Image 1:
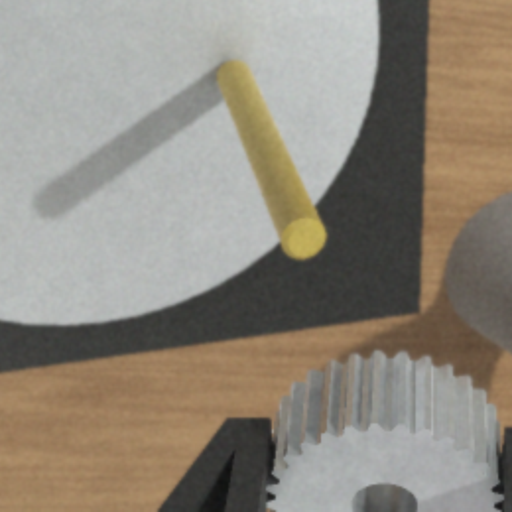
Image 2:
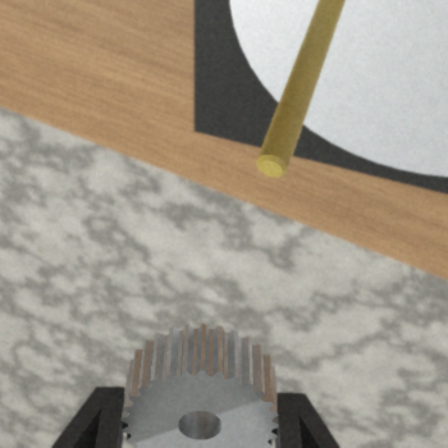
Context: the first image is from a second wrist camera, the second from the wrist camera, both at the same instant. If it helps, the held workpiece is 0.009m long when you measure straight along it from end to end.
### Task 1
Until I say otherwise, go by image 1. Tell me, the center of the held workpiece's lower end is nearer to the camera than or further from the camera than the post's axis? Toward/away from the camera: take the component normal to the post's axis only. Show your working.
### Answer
Image 1: leading end at [387, 431], post at [304, 241]
Image 2: leading end at [201, 377], post at [270, 169]
Let g be the gap along the axis, d the offset away from image 1's camera, and s the offset to the right in image 1
s ≈ 0.1 mm
In image 1 it looks 20.6 mm out along the axis: 0.53 g + 0.85 d = 20.6
In image 2 it looks 33.6 mm out along the axis: 0.76 g - 0.56 d + 0.32 s = 33.6
Solving: g = 42.5 mm, d = -2.3 mm
So: nearer
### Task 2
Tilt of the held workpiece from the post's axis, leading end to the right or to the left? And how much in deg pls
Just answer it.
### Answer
20 degrees right
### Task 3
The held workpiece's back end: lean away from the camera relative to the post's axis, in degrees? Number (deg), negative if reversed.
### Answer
7
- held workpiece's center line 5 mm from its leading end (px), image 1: [385, 472]
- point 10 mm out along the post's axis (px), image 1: [321, 280]
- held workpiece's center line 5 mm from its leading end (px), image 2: [200, 404]
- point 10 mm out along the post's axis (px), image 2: [256, 209]
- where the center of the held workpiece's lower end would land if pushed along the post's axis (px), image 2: [273, 177]
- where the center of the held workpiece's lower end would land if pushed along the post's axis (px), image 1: [300, 228]
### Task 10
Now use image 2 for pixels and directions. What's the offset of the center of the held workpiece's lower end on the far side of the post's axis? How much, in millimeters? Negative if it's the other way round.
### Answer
1.9
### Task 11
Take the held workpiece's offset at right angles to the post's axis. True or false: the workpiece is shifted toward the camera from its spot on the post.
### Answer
False
